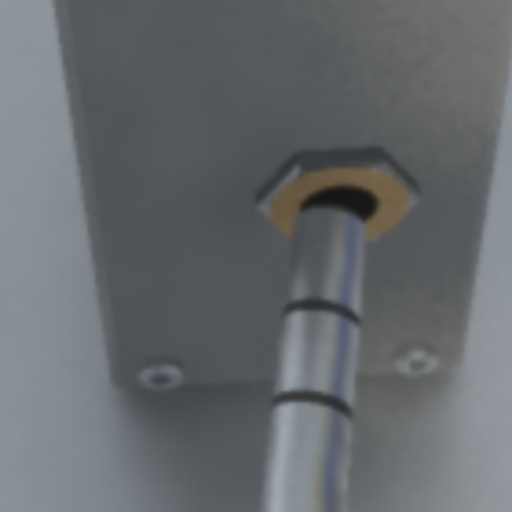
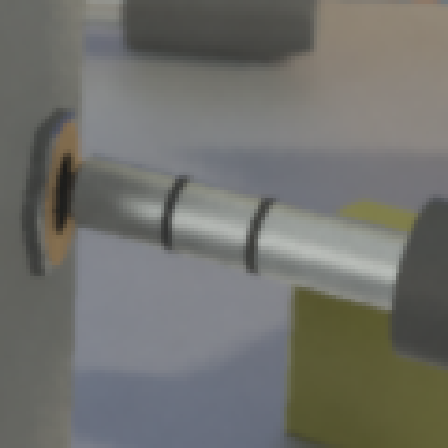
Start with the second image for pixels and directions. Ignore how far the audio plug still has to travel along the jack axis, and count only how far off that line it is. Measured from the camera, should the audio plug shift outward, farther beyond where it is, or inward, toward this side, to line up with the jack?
Outward
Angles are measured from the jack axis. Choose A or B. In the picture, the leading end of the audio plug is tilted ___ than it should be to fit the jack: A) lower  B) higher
B
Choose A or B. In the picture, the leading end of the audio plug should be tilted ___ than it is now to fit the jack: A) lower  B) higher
A
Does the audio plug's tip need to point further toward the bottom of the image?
Yes
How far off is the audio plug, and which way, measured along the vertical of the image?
0.6 mm toward the top
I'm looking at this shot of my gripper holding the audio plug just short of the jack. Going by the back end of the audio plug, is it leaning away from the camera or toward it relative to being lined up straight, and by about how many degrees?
Toward the camera, 9°
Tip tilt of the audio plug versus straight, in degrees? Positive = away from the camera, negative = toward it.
+9°
